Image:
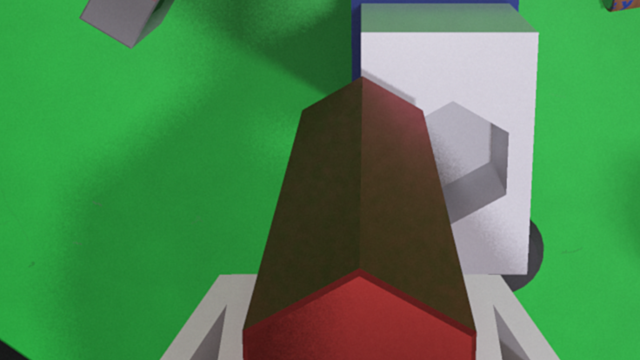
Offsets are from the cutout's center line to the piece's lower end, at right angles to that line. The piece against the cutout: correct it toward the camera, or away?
away
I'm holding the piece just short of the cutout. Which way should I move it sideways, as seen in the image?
Right.
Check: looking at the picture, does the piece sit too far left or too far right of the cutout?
Too far left
